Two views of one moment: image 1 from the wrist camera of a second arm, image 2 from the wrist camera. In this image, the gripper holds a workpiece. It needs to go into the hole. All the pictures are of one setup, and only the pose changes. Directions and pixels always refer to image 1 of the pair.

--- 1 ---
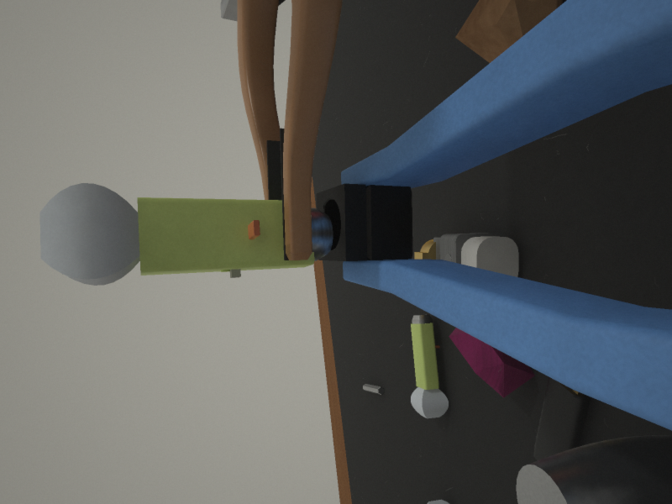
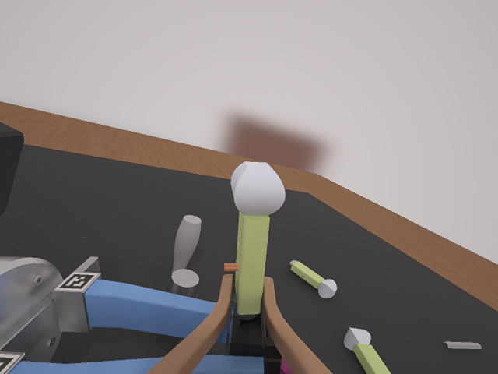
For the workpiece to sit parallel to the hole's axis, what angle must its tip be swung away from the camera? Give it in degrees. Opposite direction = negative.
-1
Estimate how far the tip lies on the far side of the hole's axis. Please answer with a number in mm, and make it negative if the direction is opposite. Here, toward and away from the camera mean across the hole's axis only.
-5.6

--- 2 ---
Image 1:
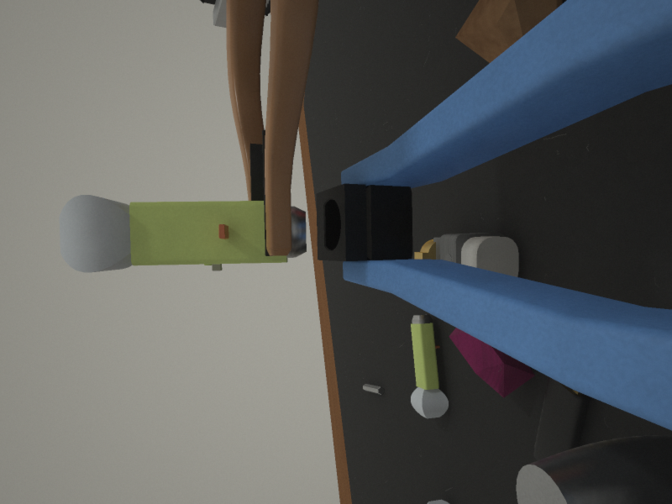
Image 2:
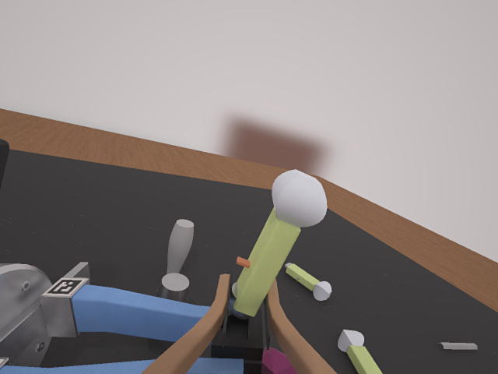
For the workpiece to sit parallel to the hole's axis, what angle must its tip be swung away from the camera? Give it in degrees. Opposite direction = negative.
+20

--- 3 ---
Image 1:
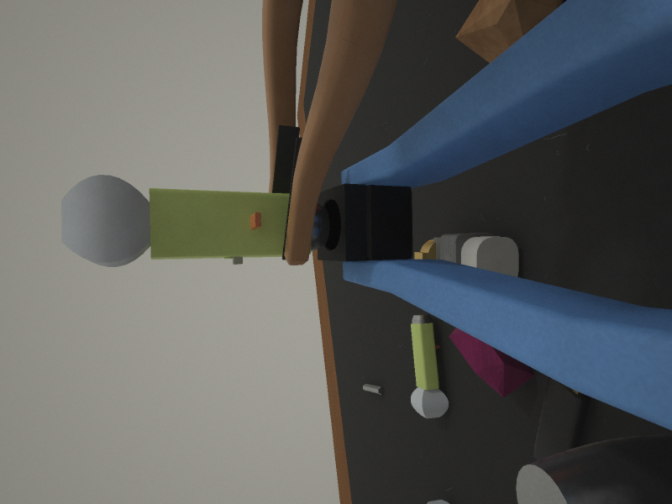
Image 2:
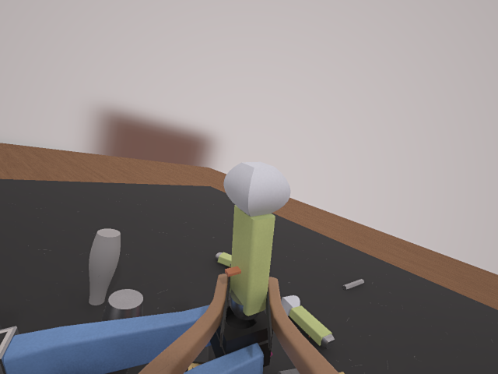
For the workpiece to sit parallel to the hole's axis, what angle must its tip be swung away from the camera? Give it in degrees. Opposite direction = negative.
0
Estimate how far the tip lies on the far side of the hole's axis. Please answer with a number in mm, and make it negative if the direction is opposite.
+2.5

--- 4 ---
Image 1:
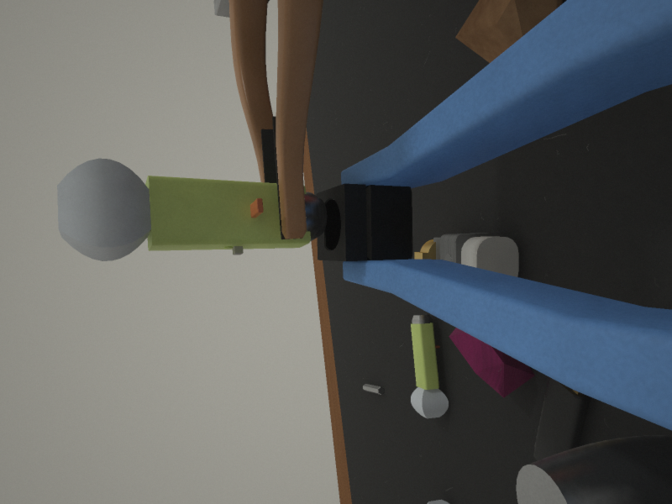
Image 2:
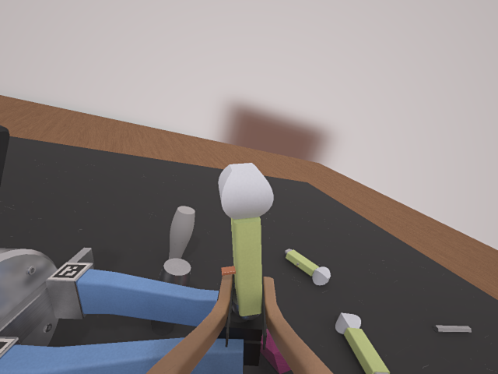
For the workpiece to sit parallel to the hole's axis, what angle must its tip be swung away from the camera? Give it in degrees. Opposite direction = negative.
-6
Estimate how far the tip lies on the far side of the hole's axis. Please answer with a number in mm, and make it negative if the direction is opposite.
+4.8

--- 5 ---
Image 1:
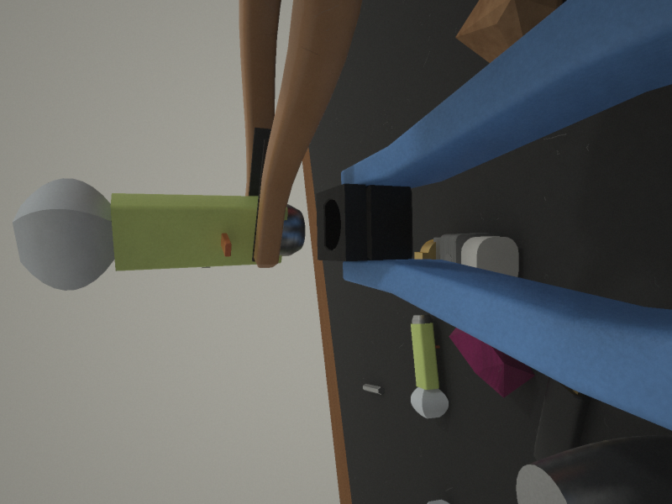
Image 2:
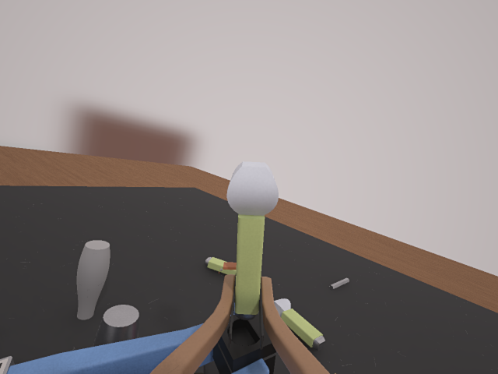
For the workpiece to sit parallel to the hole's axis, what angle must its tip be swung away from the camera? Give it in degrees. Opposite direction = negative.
-1
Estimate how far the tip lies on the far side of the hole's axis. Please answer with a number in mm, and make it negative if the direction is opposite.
+0.9

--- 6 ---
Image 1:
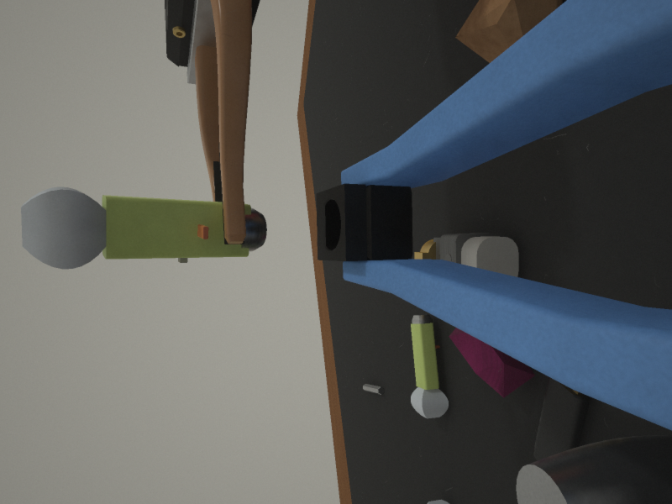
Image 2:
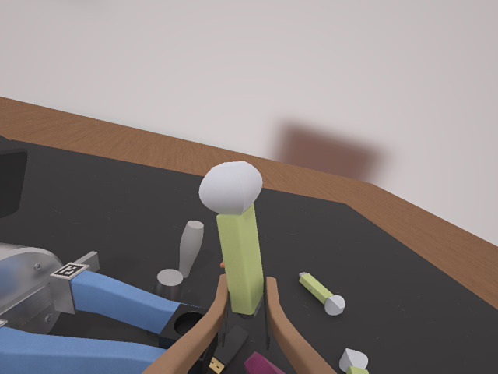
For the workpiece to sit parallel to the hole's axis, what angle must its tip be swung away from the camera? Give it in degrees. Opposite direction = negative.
-11
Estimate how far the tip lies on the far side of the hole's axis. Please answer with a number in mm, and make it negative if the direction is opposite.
+30.0
